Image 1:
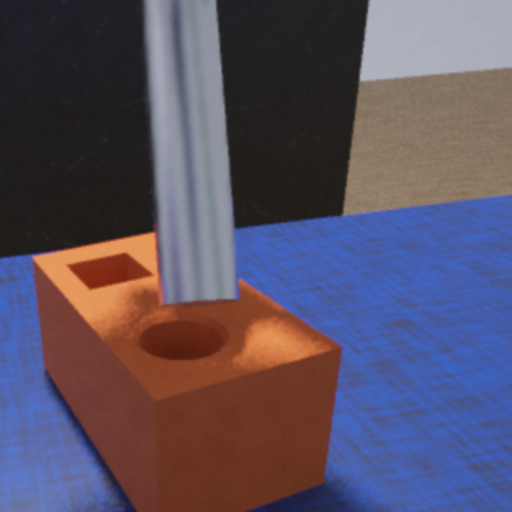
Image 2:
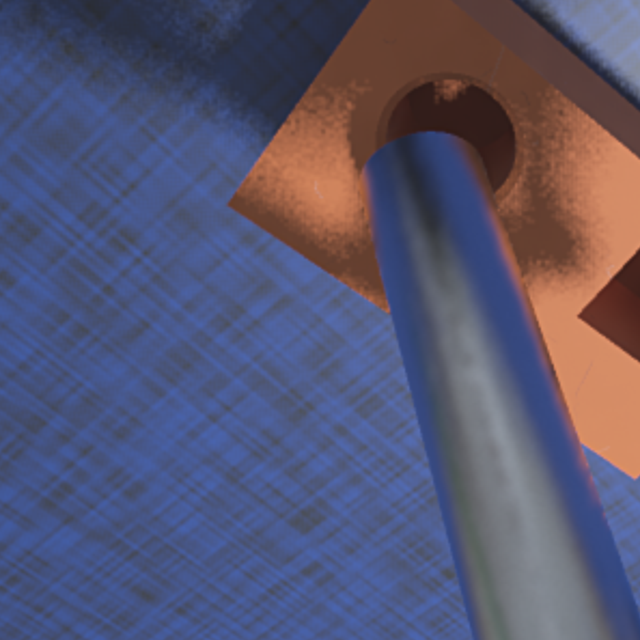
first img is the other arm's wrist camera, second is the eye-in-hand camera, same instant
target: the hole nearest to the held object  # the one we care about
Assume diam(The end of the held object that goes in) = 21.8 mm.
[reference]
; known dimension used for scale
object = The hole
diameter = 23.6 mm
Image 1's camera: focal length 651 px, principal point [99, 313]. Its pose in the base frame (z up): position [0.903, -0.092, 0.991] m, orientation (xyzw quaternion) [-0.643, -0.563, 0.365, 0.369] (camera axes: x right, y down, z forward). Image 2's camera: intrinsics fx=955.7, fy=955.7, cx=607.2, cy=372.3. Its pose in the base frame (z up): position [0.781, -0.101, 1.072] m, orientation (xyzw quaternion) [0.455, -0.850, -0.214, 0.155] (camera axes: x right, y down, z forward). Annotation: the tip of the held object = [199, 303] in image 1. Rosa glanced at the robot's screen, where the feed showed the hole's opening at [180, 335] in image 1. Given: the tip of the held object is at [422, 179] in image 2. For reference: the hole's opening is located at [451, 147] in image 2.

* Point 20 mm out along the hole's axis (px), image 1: [180, 269]
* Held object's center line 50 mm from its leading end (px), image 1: [185, 125]
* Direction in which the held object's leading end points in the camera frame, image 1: [0.07, 1.00, -0.07]
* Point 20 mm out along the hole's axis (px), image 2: [442, 184]
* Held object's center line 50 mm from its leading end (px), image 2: [495, 421]
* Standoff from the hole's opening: 10 mm
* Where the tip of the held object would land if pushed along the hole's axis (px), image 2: [427, 162]
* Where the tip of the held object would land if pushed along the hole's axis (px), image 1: [198, 333]
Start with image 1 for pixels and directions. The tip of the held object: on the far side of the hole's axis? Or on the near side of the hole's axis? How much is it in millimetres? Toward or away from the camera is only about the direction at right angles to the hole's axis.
Far side, 1 mm
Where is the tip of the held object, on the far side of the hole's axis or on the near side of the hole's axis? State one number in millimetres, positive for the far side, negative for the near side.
+1
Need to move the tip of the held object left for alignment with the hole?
Yes
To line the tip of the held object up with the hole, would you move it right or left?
Left
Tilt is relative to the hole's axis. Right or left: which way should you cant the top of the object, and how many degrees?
Right, 5 degrees
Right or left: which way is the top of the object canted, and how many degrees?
Left, 5 degrees
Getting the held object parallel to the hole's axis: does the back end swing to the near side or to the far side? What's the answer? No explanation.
Near side
